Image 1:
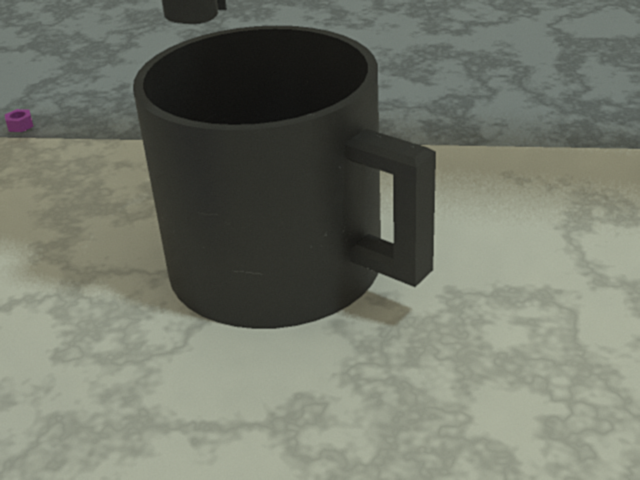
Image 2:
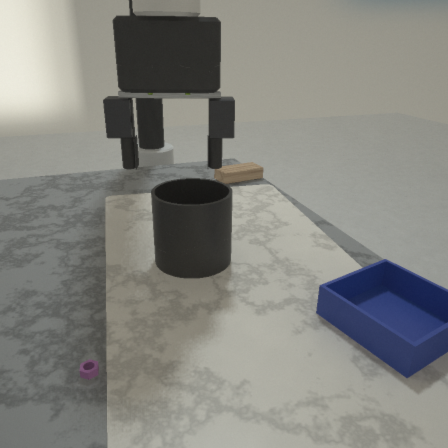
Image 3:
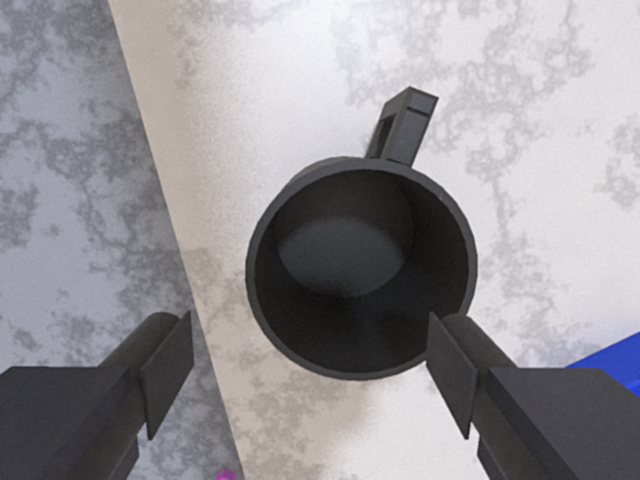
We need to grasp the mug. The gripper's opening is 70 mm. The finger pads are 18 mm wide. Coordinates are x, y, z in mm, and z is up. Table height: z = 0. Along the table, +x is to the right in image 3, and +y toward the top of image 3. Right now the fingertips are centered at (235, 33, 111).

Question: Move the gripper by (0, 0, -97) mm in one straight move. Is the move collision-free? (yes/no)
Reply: no

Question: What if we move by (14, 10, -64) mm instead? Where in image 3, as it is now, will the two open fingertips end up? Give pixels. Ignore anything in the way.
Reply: (265, 250) and (416, 251)

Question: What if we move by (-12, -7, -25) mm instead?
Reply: (181, 323) and (372, 324)

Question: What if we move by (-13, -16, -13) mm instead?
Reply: (171, 362) and (376, 363)

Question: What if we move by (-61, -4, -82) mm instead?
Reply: (125, 267) and (262, 268)

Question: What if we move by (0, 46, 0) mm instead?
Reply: (179, 180) and (438, 184)

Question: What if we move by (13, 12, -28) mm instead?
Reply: (251, 270) and (442, 272)

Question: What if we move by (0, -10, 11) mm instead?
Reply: (182, 390) and (437, 390)
